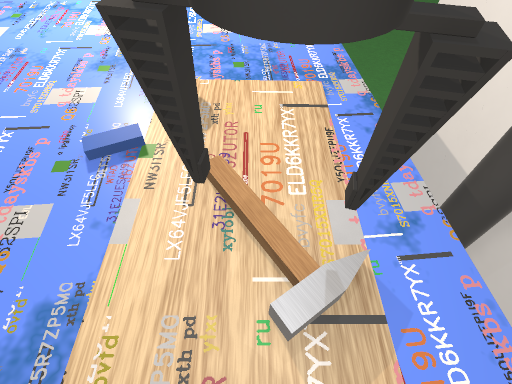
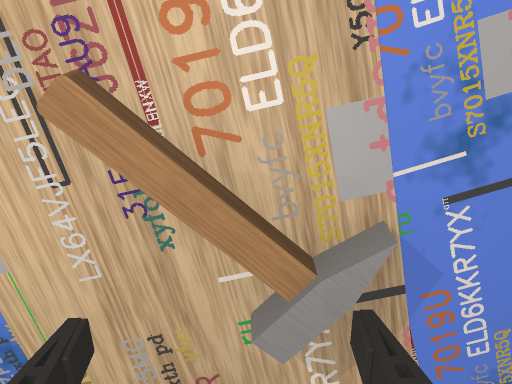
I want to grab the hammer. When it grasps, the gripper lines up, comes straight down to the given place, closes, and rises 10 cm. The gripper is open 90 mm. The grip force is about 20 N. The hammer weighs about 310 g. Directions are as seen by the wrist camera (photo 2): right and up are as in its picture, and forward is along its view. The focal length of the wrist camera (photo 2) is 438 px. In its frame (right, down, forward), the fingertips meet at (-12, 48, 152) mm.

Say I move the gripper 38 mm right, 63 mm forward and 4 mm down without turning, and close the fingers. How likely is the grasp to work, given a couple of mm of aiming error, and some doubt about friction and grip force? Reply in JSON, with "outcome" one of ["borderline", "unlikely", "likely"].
{"outcome": "borderline"}

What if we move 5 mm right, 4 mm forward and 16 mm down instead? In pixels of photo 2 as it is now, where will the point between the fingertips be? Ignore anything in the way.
(236, 371)

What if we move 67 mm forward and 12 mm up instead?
(232, 263)

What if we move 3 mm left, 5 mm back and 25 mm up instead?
(210, 261)

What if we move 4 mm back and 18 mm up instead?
(221, 280)

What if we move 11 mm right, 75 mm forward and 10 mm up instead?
(254, 266)

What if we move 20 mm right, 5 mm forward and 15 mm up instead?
(279, 285)

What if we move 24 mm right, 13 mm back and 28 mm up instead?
(294, 255)
